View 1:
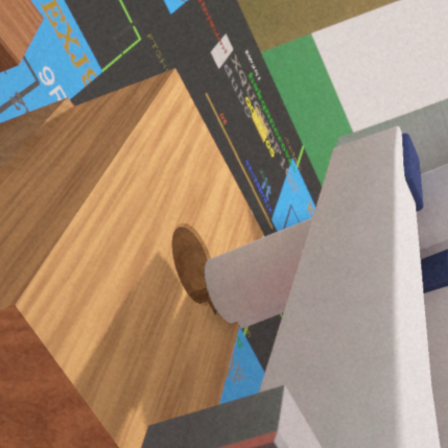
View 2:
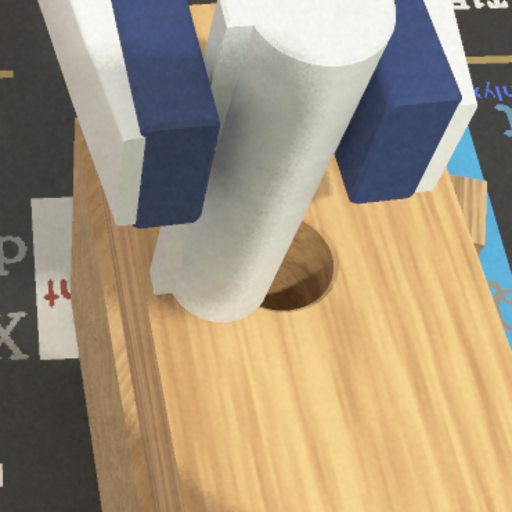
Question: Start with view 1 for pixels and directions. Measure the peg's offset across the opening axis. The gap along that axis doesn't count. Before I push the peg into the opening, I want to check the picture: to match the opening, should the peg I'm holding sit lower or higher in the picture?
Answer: higher
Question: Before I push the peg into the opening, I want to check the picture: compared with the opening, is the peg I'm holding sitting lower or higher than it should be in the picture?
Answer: lower
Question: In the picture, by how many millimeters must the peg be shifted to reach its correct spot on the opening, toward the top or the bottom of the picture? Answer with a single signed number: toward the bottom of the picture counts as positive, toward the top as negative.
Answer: -7.4 mm
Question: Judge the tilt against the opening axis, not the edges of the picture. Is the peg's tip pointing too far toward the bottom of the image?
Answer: Yes
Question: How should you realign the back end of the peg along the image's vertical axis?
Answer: Tilt it down
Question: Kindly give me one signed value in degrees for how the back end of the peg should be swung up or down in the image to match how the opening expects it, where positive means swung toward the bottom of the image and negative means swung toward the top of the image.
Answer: +3°
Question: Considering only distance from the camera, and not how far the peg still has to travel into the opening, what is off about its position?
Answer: It is too far from the camera
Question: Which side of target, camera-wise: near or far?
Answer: Far.
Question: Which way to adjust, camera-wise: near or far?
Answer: Near.
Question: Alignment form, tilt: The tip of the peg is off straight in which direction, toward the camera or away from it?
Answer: The tip is off straight by 3° toward the camera.
